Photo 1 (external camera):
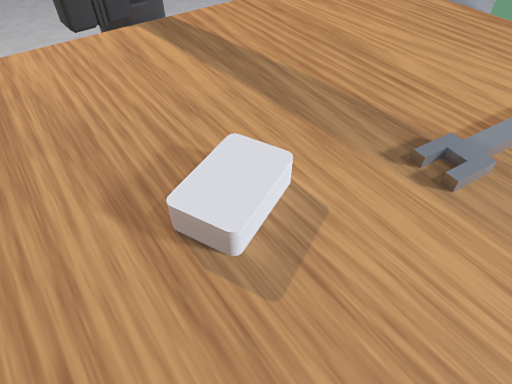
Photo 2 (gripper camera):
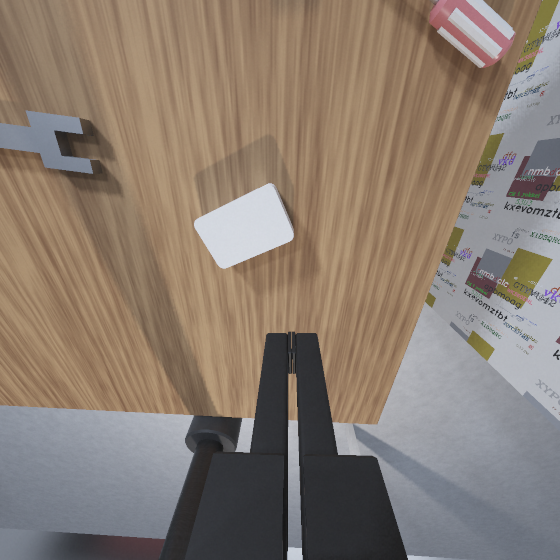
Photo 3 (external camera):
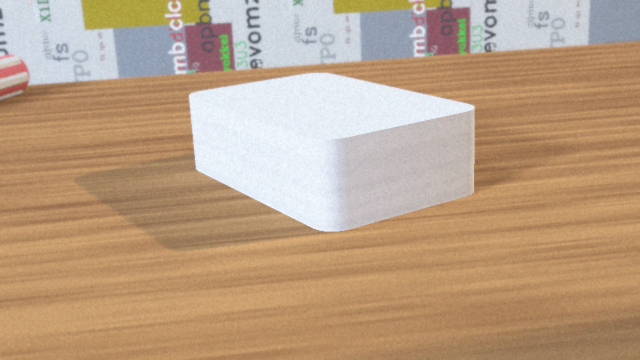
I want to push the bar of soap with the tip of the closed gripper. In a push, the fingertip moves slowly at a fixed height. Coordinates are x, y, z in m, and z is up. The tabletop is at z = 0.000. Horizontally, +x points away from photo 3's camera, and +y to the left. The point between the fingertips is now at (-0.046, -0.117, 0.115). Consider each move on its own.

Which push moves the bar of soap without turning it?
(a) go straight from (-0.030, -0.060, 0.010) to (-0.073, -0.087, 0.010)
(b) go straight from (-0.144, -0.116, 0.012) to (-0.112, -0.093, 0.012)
(b)
